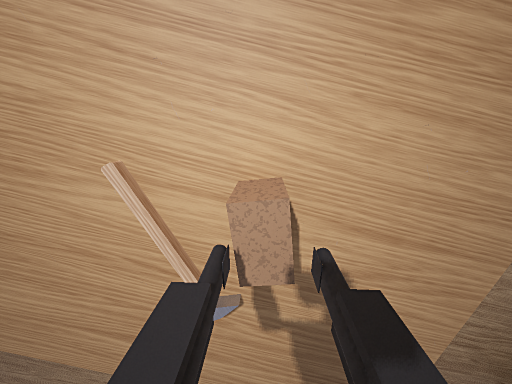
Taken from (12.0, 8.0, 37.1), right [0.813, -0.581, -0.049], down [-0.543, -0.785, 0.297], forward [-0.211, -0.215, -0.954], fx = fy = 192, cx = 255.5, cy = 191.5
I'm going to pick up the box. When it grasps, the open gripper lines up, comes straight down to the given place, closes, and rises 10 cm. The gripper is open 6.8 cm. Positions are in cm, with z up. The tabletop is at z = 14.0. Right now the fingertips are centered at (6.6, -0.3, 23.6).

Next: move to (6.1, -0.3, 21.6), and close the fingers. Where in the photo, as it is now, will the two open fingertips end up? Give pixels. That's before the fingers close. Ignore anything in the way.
(228, 245) and (301, 247)

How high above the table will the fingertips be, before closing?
7.6 cm

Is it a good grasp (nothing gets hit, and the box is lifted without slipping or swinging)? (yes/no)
yes
